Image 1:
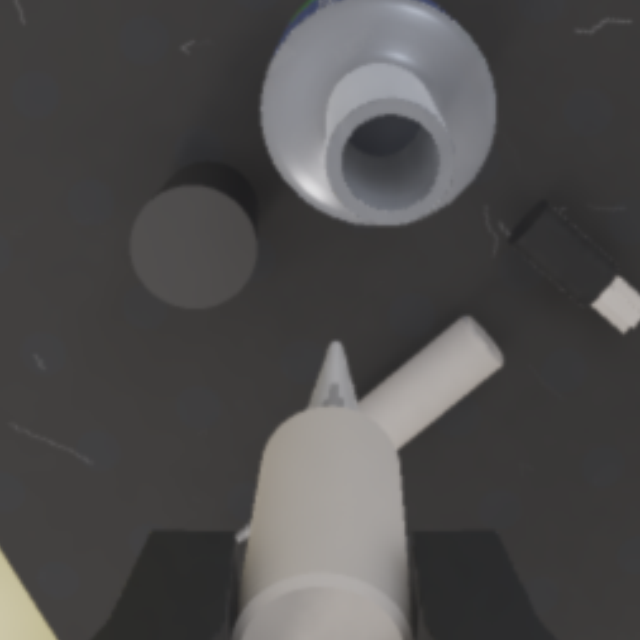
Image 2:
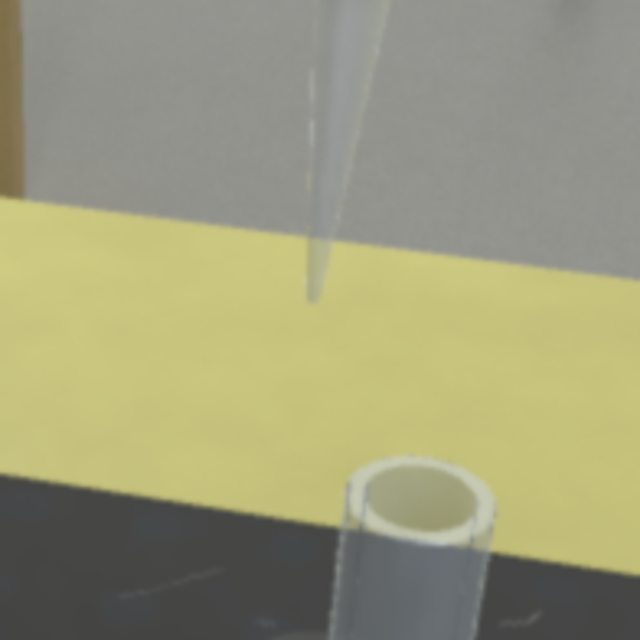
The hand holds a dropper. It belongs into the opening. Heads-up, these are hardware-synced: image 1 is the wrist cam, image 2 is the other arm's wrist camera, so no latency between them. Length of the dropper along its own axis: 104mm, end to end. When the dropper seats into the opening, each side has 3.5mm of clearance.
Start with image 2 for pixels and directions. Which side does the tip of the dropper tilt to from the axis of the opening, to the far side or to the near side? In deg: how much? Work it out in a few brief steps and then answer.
If it were straight, the dropper would be seen about 61° from end-on
It's seen about 61° from end-on
Its back end leans 61 - 61 = 0°
=> 0°
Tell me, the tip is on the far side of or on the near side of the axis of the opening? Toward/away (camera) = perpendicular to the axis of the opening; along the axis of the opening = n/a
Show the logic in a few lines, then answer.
Tip at (312, 299), opening at (421, 497)
Gap along the axis ≈ 20.4 mm
Pushed straight in, it lands at (302, 405)
Its miss has a component of 76.9 px to the far side
Scale that way ≈ 3.34 px/mm
Offset = 76.9 / 3.34 = 23.0 mm
=> far side
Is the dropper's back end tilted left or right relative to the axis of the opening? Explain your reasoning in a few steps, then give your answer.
Tip at (312, 299)
30 mm back along its center line: (335, 126)
If it were straight, that would be at (328, 125)
The difference has a component of 7.0 px right
At about 6.57 px/mm, that's 7.0 / 6.57 = 1.1 mm
Its back end leans asin(1.1 / 30) = 2° that way, so its tip points left
=> right
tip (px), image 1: (336, 348)
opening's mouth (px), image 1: (390, 162)
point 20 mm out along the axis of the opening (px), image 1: (395, 185)
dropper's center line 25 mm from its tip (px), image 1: (333, 395)
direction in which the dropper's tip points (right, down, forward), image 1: [0.02, -0.33, 0.94]
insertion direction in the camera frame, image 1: [0.01, -0.36, 0.93]
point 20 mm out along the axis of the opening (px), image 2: (436, 391)
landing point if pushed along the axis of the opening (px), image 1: (335, 312)
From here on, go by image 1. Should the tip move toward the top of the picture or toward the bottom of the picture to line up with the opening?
up
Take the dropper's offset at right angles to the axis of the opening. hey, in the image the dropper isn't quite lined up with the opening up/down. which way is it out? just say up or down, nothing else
down
